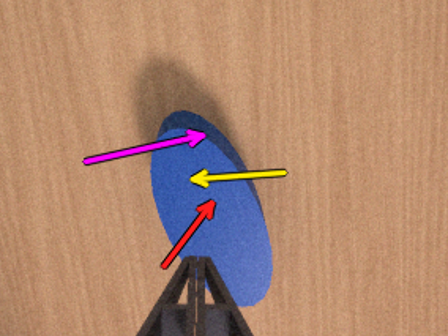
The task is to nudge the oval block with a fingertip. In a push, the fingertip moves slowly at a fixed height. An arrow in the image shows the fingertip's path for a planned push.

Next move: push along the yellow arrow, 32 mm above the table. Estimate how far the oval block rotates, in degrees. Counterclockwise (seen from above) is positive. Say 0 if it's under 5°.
30
